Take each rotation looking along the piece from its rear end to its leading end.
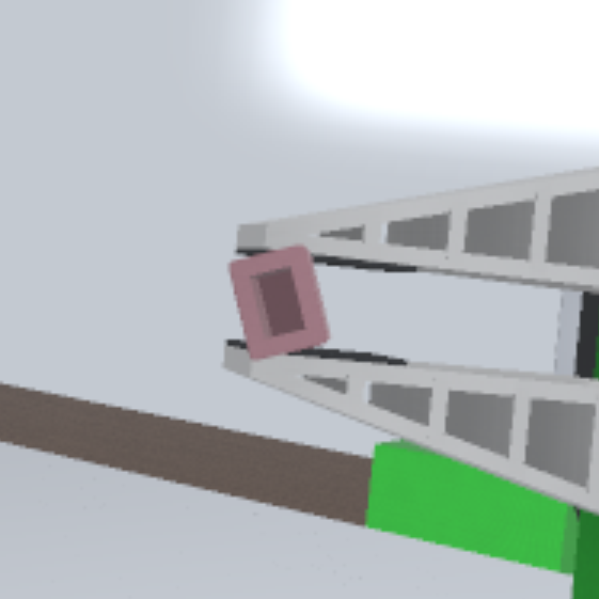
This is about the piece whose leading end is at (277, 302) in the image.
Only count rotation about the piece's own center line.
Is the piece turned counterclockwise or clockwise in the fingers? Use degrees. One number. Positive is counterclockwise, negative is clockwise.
-20
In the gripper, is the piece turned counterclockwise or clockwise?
clockwise
